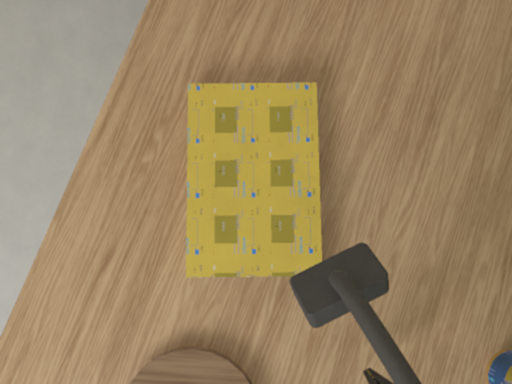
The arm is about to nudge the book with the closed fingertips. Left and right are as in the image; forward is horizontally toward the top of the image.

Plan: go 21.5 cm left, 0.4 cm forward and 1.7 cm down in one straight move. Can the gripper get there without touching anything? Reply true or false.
false
